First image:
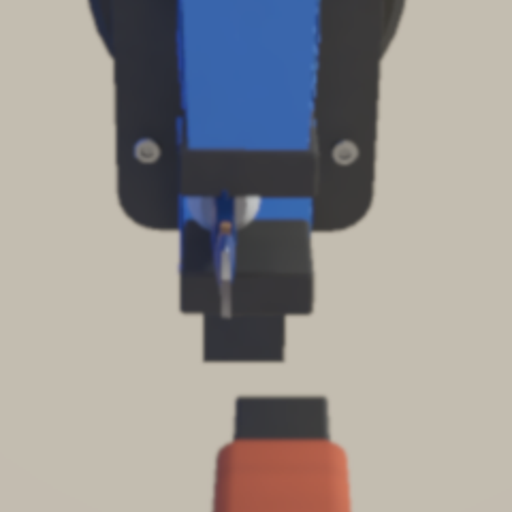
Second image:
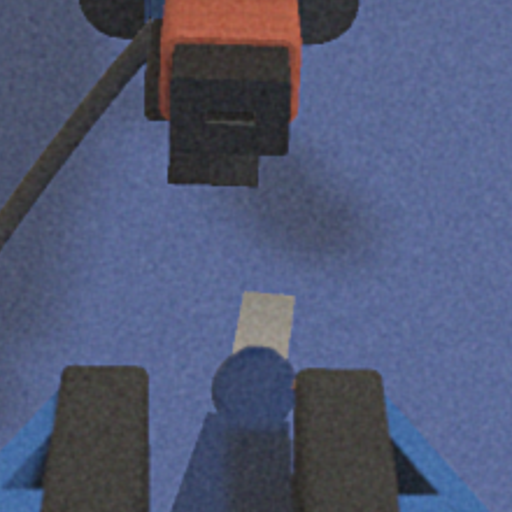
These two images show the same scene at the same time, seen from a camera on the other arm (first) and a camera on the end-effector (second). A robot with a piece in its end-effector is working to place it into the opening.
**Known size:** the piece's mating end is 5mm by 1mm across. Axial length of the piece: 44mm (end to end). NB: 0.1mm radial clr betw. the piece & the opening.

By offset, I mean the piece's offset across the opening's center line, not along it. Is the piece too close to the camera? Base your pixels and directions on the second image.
No.
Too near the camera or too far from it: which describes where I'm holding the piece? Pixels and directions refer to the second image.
Too far from it.
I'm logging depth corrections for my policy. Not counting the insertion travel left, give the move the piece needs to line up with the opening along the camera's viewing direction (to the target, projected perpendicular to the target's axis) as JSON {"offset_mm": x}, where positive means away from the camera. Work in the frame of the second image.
{"offset_mm": -6.8}
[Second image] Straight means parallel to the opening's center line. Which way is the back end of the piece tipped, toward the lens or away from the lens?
Away from the lens
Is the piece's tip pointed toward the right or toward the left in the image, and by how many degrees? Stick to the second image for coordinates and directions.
Toward the right, 7°
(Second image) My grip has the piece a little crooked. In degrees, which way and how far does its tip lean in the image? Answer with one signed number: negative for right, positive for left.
-7°
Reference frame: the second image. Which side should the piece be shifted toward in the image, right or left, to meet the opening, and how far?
Left, 3.7 mm
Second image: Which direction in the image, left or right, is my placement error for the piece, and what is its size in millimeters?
Right, 3.7 mm
